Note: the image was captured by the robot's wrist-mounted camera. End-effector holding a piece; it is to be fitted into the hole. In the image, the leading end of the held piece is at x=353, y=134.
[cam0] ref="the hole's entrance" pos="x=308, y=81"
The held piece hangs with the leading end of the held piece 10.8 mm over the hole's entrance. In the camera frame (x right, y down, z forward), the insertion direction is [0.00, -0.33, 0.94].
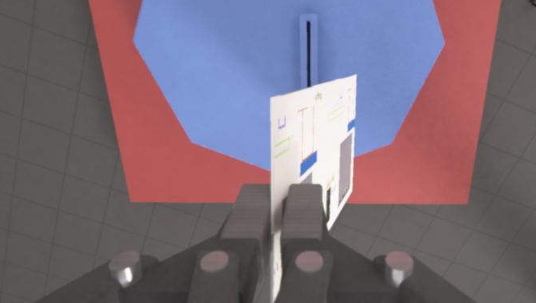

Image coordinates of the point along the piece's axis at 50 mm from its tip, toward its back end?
x=320, y=168
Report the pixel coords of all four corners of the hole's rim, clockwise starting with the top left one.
x=306, y=22, x=310, y=22, x=311, y=134, x=307, y=134
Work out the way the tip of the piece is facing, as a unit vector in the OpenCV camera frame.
[0.29, -0.15, 0.95]
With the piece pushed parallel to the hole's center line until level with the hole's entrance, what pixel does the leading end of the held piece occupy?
x=351, y=125
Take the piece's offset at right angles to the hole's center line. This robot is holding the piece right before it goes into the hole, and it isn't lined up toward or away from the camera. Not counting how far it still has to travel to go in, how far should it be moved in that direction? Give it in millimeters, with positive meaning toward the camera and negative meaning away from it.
+23 mm
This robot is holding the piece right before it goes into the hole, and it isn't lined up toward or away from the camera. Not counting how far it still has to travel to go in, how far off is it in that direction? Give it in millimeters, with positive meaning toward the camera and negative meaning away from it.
-23 mm
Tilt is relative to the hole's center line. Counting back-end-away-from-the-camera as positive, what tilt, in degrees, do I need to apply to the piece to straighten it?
11 degrees
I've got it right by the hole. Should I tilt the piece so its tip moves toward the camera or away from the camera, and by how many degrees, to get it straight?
Tip toward the camera, 11°
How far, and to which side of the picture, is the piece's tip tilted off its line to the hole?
16° to the right
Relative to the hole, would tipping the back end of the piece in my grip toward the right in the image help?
Yes
